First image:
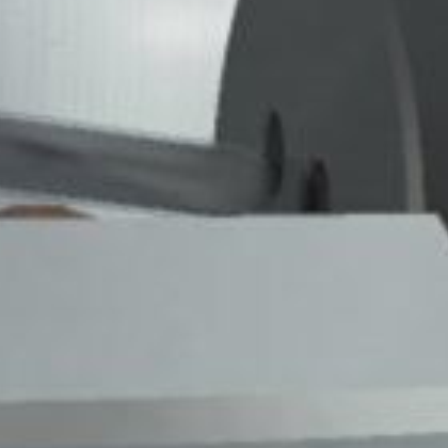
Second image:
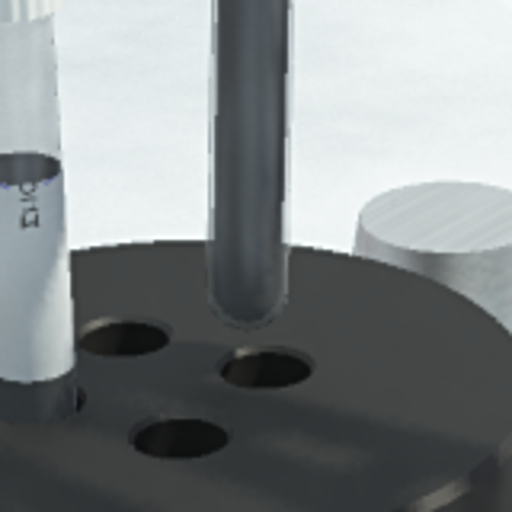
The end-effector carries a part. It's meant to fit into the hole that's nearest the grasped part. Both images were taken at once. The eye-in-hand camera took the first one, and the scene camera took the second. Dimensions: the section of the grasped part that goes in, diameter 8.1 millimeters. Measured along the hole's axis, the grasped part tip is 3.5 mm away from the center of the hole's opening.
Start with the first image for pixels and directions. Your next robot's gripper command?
Tilt the part's tail end 7° toward the bottom of the picture, pivoting on its tip. Shift the part 1 mm toward the bottom of the picture and 2 mm to the near side. Then push it straight in.
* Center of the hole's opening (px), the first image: (314, 205)
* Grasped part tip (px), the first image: (274, 190)
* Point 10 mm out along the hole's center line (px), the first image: (217, 205)
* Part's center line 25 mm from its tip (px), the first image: (31, 156)
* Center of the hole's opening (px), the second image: (265, 366)
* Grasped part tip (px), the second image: (246, 328)
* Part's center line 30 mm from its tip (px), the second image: (252, 33)
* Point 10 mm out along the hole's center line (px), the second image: (262, 275)
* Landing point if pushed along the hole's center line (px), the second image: (247, 359)
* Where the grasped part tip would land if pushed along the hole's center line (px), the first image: (308, 190)
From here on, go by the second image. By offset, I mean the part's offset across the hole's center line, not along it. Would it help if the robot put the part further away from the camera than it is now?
No
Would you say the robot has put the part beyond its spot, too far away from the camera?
Yes
